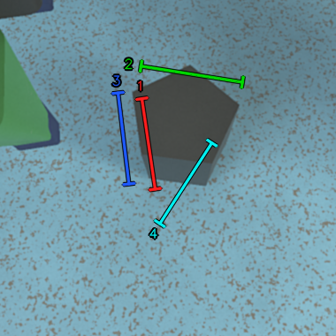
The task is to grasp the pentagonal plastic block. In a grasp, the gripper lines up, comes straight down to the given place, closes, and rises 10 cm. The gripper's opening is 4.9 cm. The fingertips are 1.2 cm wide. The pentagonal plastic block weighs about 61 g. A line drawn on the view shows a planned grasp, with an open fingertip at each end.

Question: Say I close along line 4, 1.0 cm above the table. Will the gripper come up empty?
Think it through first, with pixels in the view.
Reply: Open fingertips: [159, 223] and [211, 142]
Way in: a finger hits the pentagonal plastic block at [205, 110].
Answer: Yes.
